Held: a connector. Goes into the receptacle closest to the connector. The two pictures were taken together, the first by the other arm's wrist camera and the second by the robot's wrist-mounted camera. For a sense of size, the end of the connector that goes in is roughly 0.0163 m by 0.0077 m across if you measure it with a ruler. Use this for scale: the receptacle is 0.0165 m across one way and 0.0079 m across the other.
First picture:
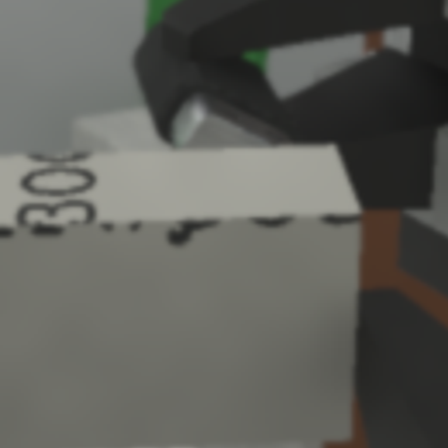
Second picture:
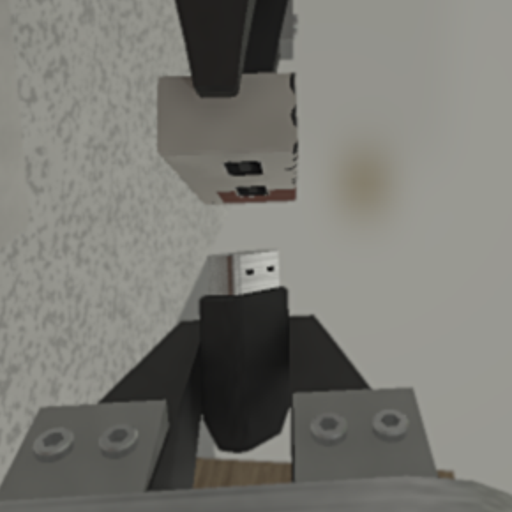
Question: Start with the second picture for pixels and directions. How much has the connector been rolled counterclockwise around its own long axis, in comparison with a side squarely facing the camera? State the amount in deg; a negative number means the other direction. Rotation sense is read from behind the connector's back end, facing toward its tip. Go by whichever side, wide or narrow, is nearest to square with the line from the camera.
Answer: 36
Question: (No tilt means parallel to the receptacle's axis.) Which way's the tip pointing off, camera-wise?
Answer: Toward the camera.
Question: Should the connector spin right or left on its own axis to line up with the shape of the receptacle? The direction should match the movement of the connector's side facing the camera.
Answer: Right
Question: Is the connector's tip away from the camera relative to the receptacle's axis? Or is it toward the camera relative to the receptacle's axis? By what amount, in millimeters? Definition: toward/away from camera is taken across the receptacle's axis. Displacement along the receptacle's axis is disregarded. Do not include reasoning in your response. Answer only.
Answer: Toward, 7.8 mm
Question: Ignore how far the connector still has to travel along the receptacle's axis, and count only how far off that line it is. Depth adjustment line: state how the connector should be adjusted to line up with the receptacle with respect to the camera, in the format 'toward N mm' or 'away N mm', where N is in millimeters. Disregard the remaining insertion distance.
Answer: away 7.8 mm
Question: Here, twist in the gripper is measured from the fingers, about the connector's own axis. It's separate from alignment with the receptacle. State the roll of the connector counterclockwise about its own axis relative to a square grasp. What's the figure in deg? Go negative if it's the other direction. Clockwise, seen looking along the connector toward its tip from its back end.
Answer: 32
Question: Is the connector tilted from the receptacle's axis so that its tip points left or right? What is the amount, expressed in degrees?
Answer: Left, 1 degree
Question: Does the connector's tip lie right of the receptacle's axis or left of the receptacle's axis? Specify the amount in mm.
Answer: Left, 0.4 mm
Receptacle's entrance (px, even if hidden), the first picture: (191, 239)
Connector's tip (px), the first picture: (243, 162)
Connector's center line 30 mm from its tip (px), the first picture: (199, 70)
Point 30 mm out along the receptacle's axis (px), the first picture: (176, 126)
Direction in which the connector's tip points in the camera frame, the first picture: [0.19, 0.33, -0.93]
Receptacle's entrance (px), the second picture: (244, 168)
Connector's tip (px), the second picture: (243, 252)
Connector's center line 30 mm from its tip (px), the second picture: (249, 408)
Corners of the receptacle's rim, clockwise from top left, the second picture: (221, 161), (260, 160), (264, 175), (229, 176)
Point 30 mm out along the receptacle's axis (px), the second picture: (247, 311)
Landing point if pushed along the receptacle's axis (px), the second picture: (241, 161)
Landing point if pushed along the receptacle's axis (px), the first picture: (260, 236)
